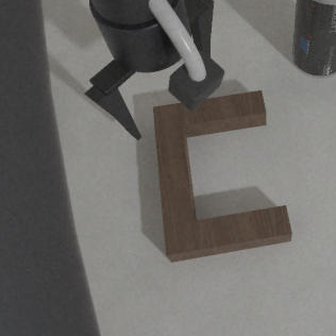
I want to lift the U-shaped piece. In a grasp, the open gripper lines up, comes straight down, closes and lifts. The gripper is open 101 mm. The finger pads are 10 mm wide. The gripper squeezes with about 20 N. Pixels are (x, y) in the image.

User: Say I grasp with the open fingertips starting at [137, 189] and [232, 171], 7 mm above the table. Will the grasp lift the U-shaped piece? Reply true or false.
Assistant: true
